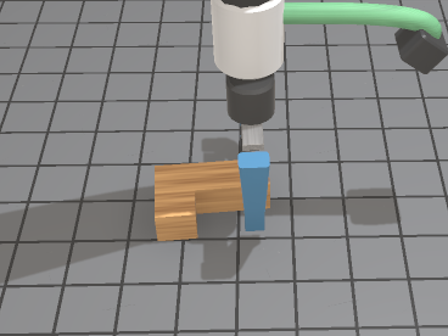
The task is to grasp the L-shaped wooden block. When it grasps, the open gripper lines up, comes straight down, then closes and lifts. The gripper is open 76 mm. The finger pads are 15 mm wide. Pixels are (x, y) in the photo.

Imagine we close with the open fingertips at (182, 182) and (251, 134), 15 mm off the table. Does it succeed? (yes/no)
no
